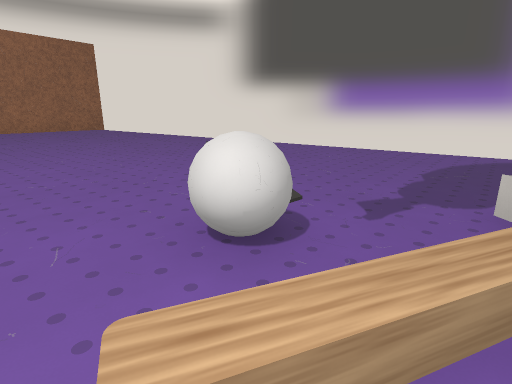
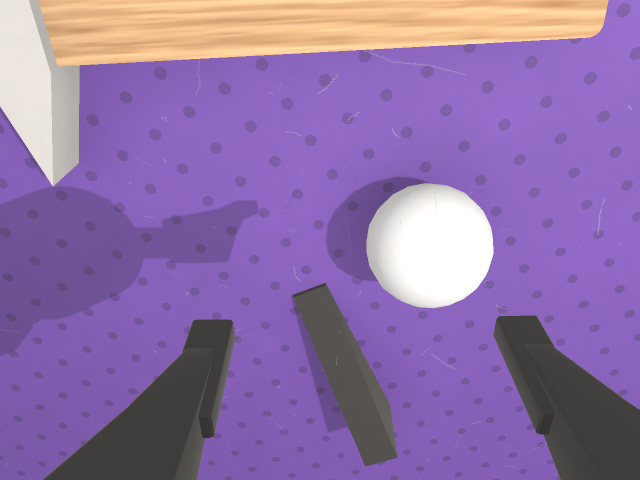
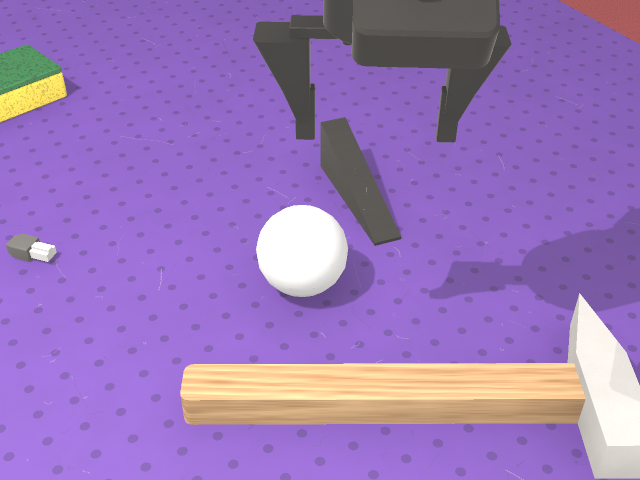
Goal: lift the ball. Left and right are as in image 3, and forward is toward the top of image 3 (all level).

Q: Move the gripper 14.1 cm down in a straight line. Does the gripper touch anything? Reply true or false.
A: false
